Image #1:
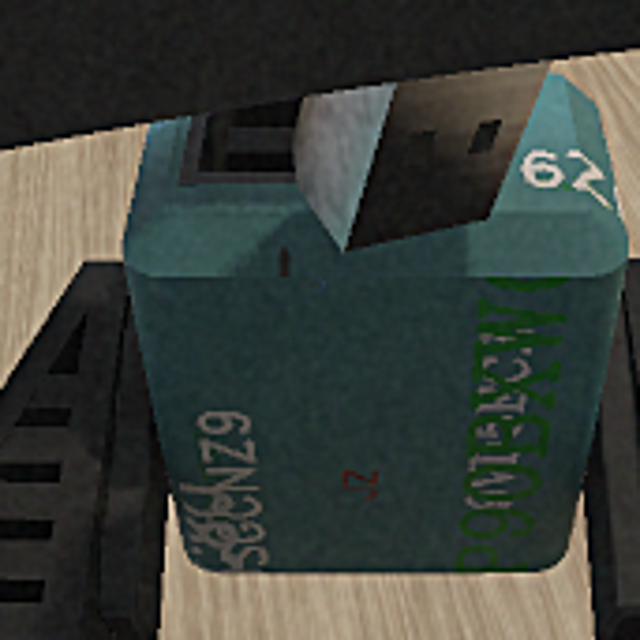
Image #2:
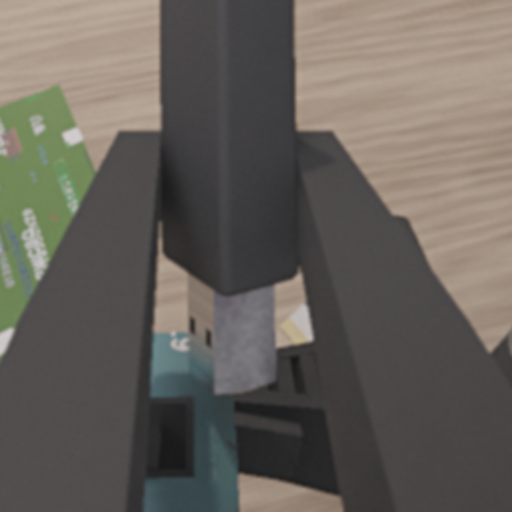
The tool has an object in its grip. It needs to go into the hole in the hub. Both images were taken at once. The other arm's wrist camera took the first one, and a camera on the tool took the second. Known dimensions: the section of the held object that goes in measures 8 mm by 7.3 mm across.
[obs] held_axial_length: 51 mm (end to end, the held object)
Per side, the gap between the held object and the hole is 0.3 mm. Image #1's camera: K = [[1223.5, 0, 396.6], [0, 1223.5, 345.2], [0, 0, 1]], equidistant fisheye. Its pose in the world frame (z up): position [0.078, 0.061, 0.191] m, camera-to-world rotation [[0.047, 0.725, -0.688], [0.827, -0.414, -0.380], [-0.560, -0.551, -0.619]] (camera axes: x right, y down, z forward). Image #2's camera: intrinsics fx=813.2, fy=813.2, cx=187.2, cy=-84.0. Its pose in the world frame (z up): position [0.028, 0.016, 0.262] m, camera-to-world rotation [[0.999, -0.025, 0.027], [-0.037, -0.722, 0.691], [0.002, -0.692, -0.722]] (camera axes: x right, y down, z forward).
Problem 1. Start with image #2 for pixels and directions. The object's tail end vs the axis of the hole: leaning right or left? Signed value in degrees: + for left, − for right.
-1
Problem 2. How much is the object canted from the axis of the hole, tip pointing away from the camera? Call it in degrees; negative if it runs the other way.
-14
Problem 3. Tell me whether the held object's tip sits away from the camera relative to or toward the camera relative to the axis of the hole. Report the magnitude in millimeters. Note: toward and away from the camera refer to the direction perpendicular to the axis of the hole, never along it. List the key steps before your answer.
Image #2: tip at (228, 375), hole at (148, 435)
Image #1: tip at (377, 187), hole at (284, 126)
Let g be the gap along the axis, d the offset away from image #2's camera, and s the offset to the right in image #2
s ≈ 8.9 mm
In image #2 it looks 5.1 mm out along the axis: 0.72 g + 0.69 d - 0.04 s = 5.1
In image #1 it looks 4.2 mm across the axis (right is positive): 1.0 d - 0.07 s = 4.2
Solving: g = 3.0 mm, d = 4.8 mm
So: away, 4.8 mm
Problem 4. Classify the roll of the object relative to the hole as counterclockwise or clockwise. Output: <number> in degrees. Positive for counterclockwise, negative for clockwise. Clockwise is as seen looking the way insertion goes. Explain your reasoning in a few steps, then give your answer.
Across its tip, its midline runs from (201, 384) to (255, 366)
Matched to the hole, that would run from (196, 375) to (261, 375)
So it's rolled about 31° counterclockwise
So: +31
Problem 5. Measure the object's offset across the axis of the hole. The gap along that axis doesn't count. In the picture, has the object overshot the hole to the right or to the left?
It has overshot to the right.
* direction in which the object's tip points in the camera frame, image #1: [-0.25, 0.66, 0.71]
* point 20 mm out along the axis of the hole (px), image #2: (143, 268)
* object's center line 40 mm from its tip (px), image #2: (224, 18)
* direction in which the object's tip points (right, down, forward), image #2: [0.01, 1.00, -0.04]
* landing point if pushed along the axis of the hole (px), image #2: (229, 397)
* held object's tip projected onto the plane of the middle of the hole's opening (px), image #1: (377, 233)
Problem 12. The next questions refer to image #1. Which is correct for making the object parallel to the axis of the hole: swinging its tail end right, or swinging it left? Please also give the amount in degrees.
left, 14 deg
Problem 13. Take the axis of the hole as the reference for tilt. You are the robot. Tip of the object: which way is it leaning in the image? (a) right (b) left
b
